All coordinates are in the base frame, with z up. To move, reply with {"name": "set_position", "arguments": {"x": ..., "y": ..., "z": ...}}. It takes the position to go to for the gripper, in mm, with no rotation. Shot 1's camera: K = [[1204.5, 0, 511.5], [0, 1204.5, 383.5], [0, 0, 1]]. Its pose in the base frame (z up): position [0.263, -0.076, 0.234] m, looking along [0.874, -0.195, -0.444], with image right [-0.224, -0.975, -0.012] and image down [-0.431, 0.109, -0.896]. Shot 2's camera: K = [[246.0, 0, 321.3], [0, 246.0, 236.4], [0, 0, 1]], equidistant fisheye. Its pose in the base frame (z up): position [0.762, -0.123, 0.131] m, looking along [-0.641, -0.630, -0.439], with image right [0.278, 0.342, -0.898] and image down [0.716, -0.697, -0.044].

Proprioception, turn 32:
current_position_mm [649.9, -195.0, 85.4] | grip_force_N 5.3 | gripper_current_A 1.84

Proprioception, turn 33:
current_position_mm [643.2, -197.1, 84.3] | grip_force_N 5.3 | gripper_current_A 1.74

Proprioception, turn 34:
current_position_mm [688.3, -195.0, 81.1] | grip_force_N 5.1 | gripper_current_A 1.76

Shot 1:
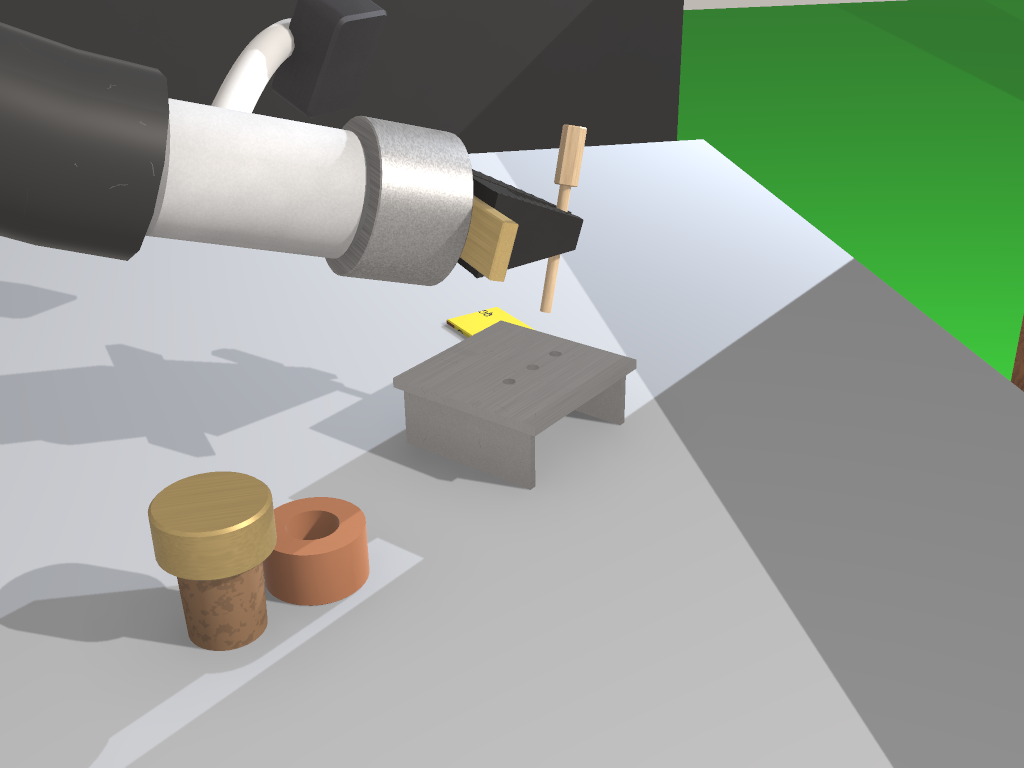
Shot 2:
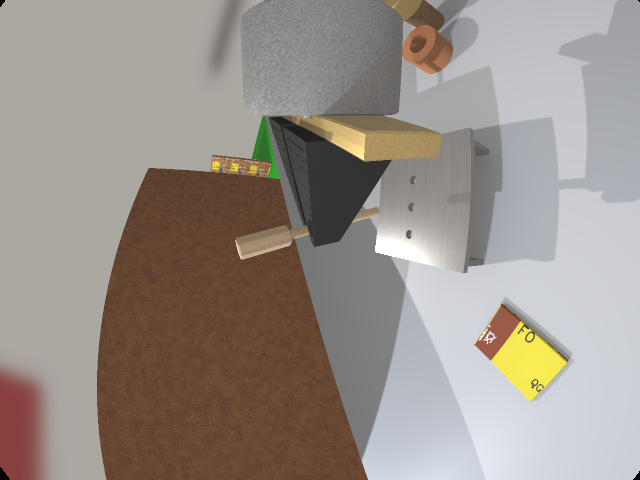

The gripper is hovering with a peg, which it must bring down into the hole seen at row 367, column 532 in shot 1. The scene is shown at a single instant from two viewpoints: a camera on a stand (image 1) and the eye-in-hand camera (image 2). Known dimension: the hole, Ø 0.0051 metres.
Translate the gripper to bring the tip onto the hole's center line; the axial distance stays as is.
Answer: {"name": "set_position", "arguments": {"x": 687.3, "y": -189.6, "z": 81.1}}

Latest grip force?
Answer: 5.1 N

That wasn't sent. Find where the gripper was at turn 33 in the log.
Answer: [643.2, -197.1, 84.3]

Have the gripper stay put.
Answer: {"name": "set_position", "arguments": {"x": 688.3, "y": -195.0, "z": 81.1}}
